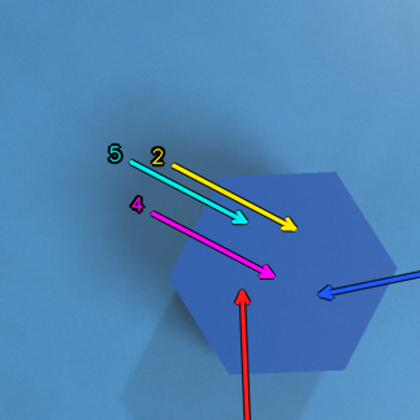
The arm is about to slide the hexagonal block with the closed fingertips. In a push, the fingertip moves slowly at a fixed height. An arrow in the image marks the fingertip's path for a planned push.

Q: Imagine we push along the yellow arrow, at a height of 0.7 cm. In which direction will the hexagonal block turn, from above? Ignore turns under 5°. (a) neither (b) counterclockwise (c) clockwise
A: c
